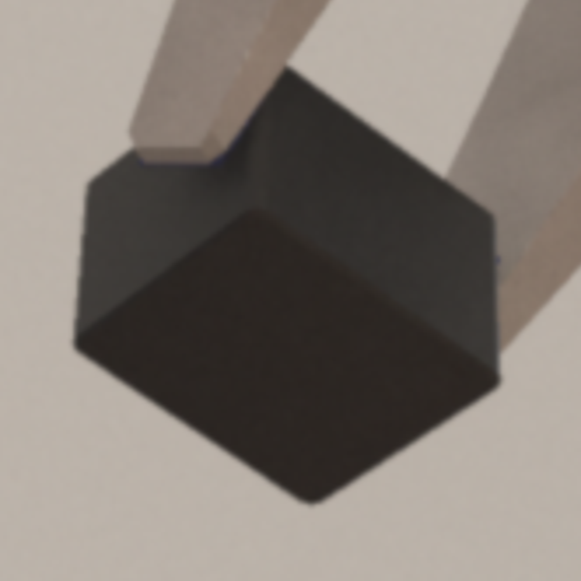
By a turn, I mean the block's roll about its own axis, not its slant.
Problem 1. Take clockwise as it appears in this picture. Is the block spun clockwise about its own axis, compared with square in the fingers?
no
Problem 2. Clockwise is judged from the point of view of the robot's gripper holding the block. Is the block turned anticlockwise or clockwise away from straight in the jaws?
clockwise
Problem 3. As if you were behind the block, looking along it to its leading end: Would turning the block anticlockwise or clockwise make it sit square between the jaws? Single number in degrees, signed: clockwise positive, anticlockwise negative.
-18
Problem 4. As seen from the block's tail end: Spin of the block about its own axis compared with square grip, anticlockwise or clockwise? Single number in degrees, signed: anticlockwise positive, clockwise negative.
-18
